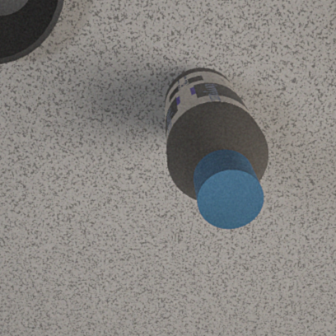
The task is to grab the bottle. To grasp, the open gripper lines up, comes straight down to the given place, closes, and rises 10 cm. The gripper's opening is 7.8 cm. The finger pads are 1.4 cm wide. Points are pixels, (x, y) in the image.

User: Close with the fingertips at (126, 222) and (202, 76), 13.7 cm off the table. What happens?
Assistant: The fingers miss it, and close on air.
